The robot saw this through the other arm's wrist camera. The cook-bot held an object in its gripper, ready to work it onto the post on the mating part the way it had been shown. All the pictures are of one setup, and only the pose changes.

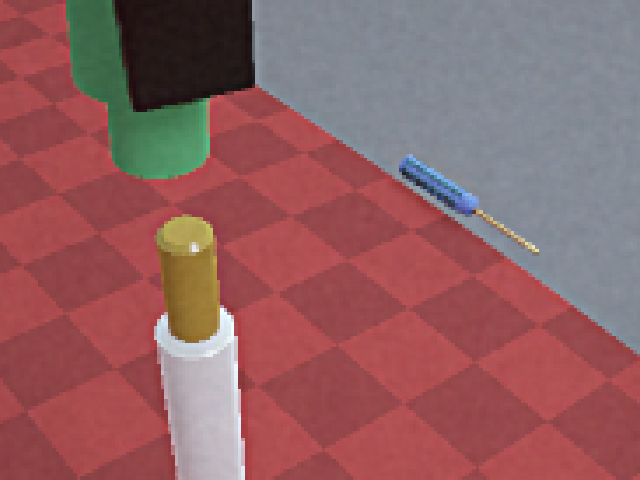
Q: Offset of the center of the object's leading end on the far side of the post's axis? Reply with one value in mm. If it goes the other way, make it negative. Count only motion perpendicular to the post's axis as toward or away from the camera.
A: -1.5
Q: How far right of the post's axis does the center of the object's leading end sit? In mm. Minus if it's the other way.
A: -3.6
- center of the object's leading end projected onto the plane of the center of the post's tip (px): (169, 236)

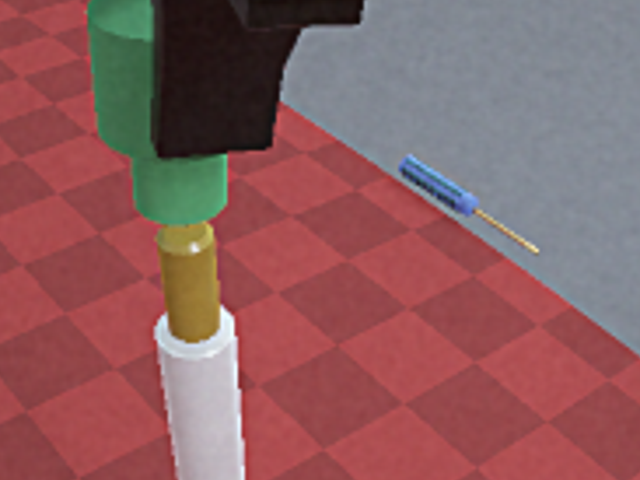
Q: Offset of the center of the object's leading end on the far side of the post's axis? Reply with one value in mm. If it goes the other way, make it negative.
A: 0.3
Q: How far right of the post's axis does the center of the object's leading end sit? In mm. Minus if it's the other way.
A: -0.1
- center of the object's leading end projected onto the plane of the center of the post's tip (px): (183, 229)

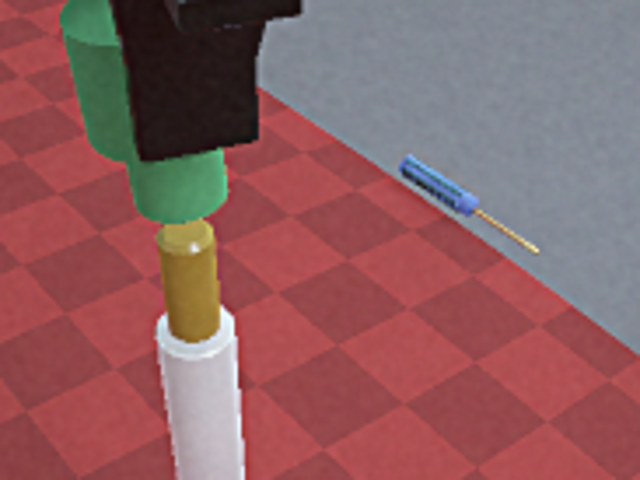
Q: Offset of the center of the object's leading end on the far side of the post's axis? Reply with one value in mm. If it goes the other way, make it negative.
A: -2.2
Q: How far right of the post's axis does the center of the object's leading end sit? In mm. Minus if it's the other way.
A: 0.1
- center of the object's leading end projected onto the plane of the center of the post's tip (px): (185, 236)

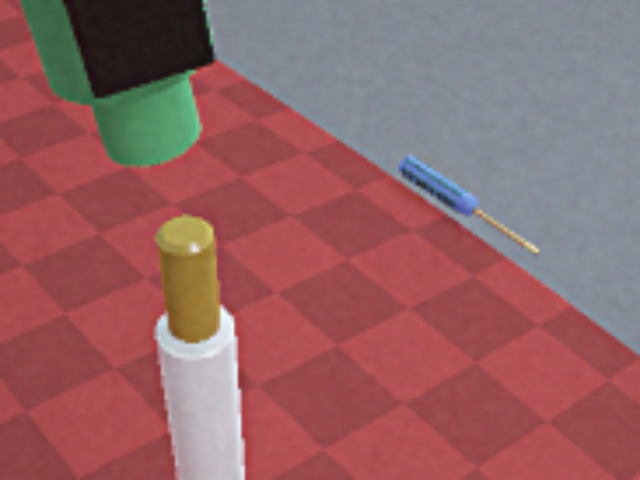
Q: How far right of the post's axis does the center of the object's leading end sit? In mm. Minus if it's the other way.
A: -4.9
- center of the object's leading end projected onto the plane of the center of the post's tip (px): (163, 231)
